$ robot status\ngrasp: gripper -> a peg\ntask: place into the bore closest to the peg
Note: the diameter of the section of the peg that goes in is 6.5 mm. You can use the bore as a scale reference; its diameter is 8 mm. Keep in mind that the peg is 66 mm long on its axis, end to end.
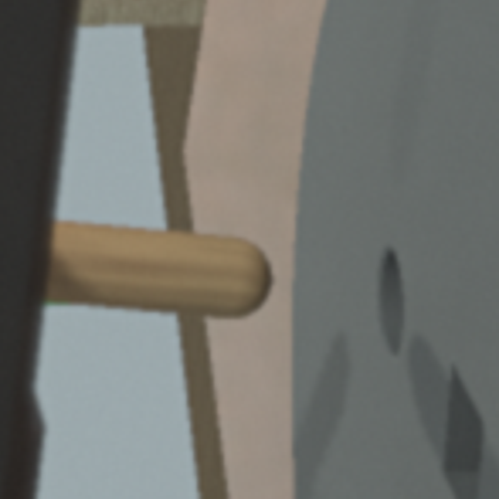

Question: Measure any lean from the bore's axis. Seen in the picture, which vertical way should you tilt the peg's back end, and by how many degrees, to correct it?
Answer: Down, 6°
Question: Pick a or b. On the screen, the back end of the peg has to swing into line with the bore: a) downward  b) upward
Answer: a
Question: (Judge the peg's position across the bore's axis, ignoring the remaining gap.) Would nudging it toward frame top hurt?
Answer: Yes
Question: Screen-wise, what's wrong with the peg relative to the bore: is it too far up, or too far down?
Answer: It's too far up on the screen.
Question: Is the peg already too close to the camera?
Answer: No
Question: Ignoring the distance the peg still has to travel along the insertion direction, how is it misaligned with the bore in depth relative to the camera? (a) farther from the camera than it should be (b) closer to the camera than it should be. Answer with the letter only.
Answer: a
